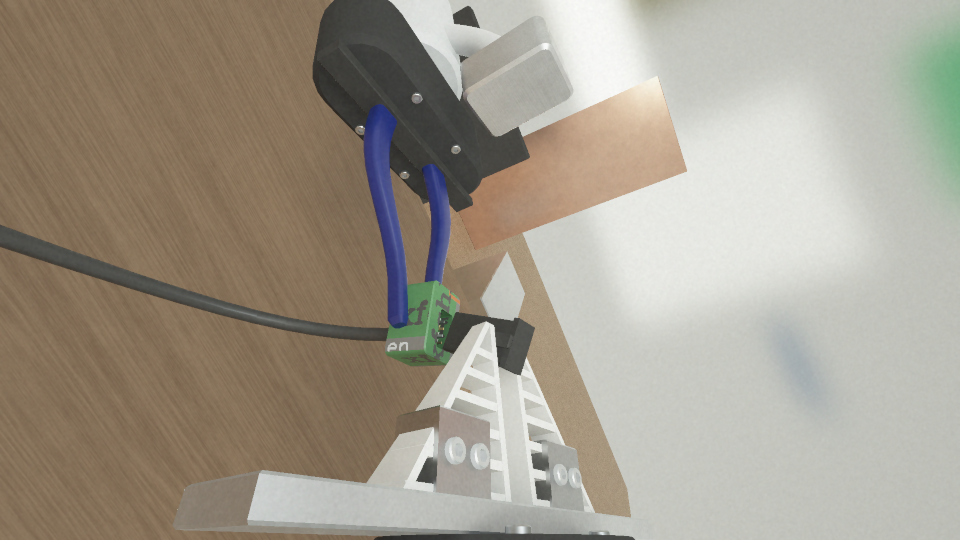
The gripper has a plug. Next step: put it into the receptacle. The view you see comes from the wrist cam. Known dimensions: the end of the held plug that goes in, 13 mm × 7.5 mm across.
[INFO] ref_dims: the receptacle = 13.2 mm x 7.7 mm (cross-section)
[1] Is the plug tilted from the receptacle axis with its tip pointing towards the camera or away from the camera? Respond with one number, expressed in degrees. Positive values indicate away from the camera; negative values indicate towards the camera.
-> 18
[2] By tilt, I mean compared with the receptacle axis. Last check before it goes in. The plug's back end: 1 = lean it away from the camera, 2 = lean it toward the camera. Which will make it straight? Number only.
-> 1
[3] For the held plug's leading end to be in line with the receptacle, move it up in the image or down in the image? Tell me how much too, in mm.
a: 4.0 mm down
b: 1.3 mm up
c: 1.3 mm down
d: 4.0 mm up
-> b
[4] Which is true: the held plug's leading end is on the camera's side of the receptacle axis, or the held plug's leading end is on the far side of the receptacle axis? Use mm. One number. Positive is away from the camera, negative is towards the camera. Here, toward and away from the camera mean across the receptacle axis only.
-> -1.4
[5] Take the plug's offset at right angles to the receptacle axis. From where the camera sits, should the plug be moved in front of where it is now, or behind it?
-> behind
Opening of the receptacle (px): (444, 330)
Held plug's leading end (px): (456, 333)
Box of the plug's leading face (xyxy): [441, 311, 469, 355]
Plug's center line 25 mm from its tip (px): (514, 345)
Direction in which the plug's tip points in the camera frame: [-0.70, -0.03, 0.71]
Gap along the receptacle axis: 5.2 mm
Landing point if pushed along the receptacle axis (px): (442, 334)
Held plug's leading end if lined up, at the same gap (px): (457, 329)
